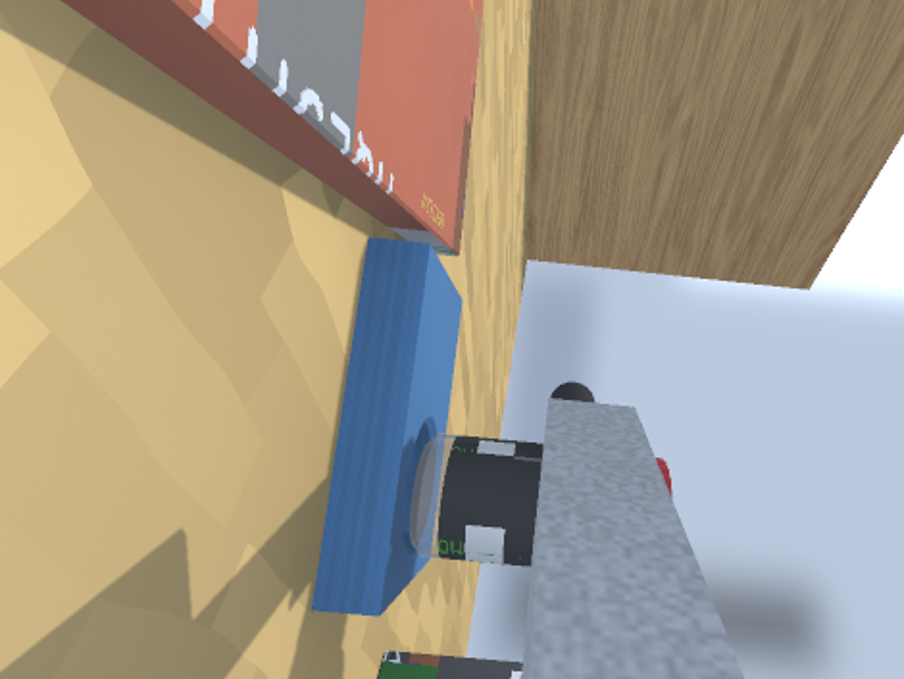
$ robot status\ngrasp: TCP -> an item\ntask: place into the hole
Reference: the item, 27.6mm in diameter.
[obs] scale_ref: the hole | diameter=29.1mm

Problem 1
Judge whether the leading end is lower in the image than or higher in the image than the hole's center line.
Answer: lower
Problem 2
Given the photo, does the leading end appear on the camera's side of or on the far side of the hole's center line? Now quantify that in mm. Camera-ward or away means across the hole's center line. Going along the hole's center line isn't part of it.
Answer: Unclear from this view: somewhere between 10 mm to the camera's side and 0 mm. I'd look again from closer, or from another side.
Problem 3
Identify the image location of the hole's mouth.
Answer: [421, 483]
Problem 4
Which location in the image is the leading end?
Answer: [423, 492]
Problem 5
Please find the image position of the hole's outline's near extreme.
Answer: [408, 481]
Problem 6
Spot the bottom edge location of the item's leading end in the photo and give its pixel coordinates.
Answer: [415, 545]
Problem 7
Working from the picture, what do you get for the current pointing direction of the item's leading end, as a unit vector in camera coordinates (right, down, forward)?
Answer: [-0.99, -0.10, -0.03]
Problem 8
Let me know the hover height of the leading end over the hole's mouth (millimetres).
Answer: 1 mm
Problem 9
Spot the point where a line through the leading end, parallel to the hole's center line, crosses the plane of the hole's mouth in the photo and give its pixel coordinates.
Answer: [417, 492]
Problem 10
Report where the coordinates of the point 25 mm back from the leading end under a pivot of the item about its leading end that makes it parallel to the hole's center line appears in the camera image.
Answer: [531, 502]
